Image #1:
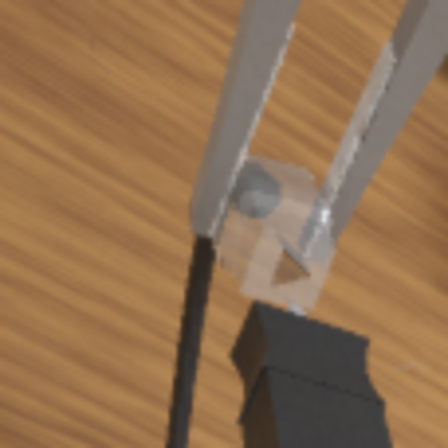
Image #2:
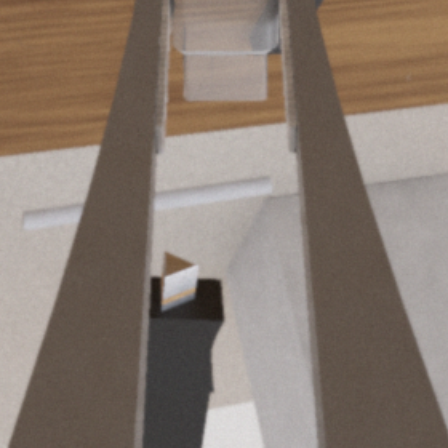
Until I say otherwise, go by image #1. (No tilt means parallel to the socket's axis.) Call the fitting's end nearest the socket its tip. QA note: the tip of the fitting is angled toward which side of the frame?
Right
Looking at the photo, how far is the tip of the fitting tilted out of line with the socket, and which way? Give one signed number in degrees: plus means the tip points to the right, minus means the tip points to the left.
6.0°
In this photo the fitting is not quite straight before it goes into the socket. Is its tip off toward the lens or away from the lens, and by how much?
Away from the lens, 3.5°
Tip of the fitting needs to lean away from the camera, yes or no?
No
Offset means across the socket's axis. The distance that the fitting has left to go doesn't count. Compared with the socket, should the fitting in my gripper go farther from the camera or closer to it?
It should go farther from the camera.
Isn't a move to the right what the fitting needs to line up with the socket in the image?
Yes
